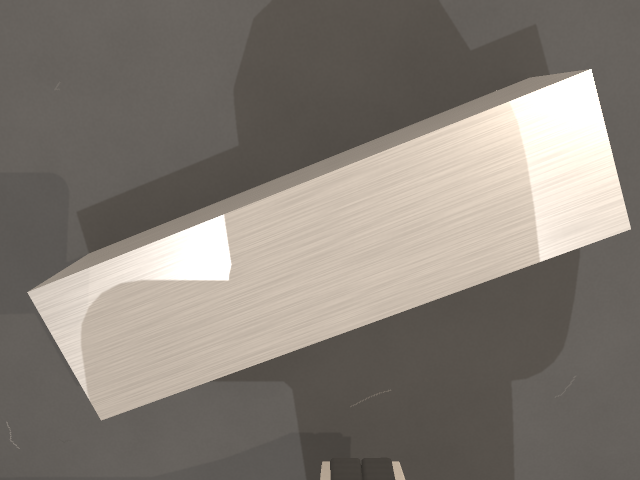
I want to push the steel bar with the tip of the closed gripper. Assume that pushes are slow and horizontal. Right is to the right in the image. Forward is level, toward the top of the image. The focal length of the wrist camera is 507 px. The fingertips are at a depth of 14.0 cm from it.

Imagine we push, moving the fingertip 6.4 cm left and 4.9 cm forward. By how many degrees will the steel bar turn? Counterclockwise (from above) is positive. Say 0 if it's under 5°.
-19

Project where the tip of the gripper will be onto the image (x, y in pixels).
[112, 314]

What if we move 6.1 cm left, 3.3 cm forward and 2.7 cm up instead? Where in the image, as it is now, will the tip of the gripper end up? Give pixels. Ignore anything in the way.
[80, 435]
